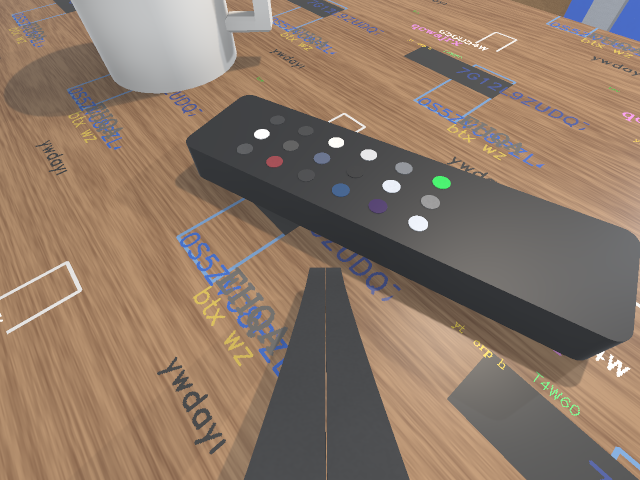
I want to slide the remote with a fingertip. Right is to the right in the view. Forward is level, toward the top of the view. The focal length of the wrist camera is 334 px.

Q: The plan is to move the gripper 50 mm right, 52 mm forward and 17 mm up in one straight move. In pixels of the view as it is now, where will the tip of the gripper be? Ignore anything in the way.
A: [446, 143]

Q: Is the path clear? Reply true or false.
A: false

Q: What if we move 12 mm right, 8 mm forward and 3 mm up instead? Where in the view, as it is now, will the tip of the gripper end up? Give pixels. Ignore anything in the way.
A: [358, 253]

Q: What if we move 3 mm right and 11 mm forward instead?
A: [333, 251]

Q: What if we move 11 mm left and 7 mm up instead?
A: [293, 265]
